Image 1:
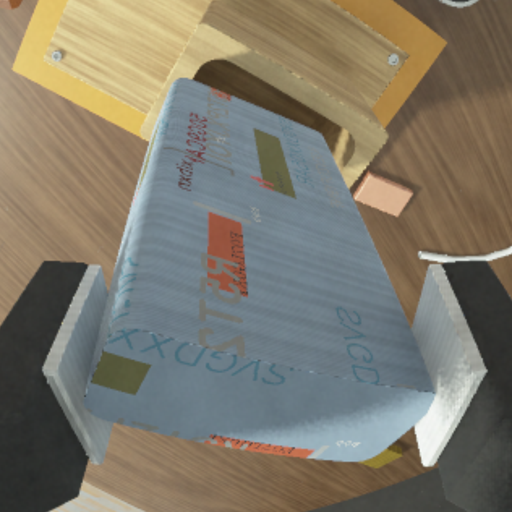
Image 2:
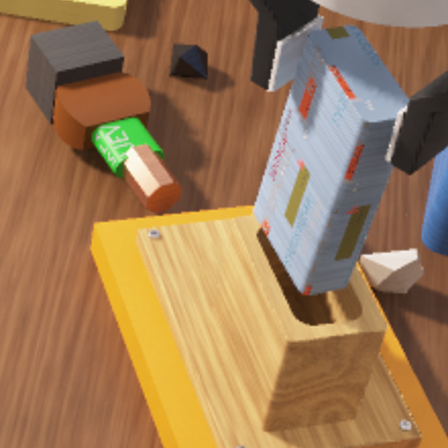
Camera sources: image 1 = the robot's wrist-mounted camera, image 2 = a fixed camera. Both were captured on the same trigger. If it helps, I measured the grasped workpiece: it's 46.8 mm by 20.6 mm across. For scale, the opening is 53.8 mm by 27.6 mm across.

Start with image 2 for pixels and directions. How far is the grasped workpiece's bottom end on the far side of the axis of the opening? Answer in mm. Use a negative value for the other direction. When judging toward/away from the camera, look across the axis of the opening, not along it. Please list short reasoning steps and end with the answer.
Image 2: leading end at (299, 246), opening at (308, 271)
Image 1: leading end at (240, 136), opening at (265, 134)
Let g be the gap along the axis, d the offset away from image 2's camera, and s the offset to the right in image 2
s ≈ -5.7 mm
In image 2 it looks 8.2 mm out along the axis: 0.72 g + 0.69 d = 8.2
In image 1 it looks -0.1 mm out along the axis: 0.4 g - 0.85 d - 0.34 s = -0.1
Solving: g = 6.3 mm, d = 5.3 mm
Final answer: 5.3
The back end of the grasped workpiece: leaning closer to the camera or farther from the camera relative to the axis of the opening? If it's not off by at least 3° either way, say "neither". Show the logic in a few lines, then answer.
If it were straight, the grasped workpiece would be seen about 47° from end-on
It's seen about 45° from end-on
Its back end leans 47 - 45 = 2° closer to the camera, so its leading end points farther from the camera
Final answer: neither
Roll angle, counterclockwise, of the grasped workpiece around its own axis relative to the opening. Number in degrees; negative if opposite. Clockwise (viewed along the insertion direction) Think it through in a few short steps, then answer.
Across its leading end, its midline runs from (275, 251) to (323, 241)
Matched to the opening, that would run from (274, 249) to (325, 243)
So it's rolled about 6° counterclockwise
Final answer: 6
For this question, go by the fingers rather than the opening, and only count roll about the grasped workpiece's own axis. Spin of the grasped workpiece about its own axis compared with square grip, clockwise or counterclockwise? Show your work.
Across its leading end, its midline runs from (275, 251) to (323, 241)
Square in the fingers, that would run from (283, 259) to (316, 233)
So it's rolled about 26° clockwise
Final answer: Clockwise
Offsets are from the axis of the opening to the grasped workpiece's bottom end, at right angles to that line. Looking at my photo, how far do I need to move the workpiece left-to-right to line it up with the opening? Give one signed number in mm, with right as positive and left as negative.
+5.7 mm
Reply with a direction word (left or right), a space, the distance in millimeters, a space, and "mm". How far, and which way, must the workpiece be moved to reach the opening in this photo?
right 5.7 mm
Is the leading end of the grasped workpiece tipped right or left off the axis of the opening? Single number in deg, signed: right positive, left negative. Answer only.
-3
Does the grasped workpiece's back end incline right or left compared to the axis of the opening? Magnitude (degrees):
Right, 3°
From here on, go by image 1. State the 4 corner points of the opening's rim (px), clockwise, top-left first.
(209, 49), (364, 141), (313, 207), (164, 128)
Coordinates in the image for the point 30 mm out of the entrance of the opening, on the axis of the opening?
(270, 184)
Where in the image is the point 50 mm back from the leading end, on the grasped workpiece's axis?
(252, 245)
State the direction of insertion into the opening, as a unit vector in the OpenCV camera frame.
[0.01, -0.48, 0.88]
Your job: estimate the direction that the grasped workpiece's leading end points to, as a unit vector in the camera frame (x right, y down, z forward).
[-0.05, -0.48, 0.87]
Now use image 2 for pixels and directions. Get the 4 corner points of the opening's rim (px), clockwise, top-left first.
(251, 226), (318, 218), (368, 318), (298, 327)
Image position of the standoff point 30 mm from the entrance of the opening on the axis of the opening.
(325, 214)
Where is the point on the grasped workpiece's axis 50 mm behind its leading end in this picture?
(333, 151)
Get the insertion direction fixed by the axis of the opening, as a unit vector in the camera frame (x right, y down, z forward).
[-0.09, 0.68, 0.73]
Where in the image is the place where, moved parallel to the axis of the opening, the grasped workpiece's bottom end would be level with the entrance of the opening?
(296, 258)
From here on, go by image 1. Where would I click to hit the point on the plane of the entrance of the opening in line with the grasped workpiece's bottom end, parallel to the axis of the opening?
(240, 128)
